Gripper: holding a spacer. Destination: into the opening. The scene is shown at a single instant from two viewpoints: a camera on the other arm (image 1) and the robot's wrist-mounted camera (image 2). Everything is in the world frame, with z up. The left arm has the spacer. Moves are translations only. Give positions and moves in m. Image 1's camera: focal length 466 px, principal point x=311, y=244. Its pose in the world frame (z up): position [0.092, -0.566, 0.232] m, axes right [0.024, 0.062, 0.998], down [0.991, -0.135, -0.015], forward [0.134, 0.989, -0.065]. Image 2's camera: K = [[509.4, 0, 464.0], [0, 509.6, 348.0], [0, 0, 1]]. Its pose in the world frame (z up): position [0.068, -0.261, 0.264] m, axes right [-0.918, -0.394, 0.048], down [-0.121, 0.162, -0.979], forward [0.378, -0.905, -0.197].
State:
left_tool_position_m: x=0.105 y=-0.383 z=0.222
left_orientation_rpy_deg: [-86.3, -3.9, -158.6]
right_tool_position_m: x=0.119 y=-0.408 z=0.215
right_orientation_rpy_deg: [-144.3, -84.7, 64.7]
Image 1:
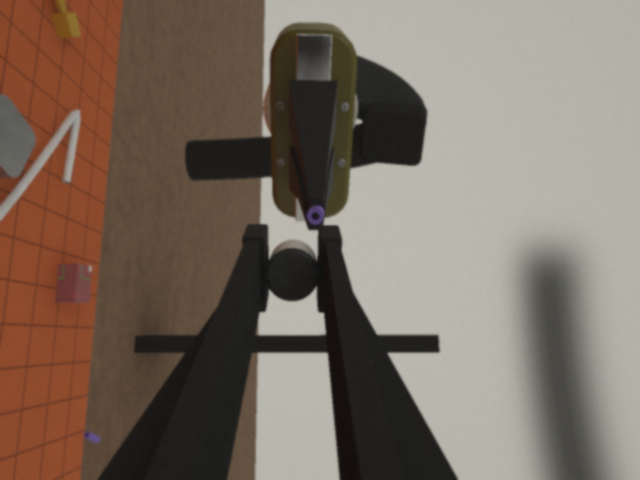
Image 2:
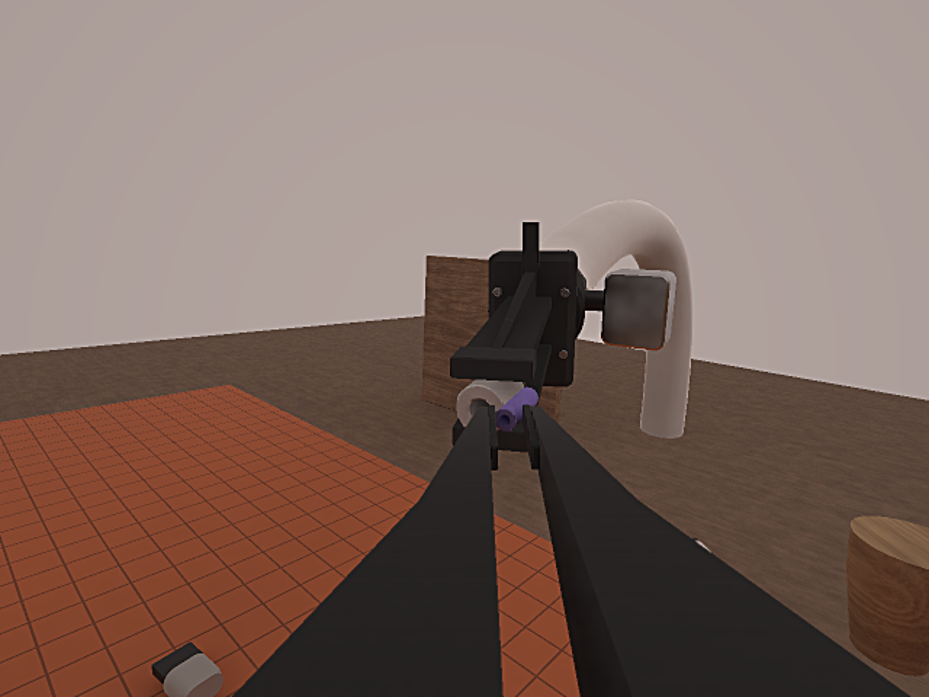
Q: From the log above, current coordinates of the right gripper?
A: x=0.119 y=-0.408 z=0.215
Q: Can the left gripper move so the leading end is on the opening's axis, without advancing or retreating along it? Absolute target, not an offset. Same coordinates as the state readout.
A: x=0.121 y=-0.384 z=0.214
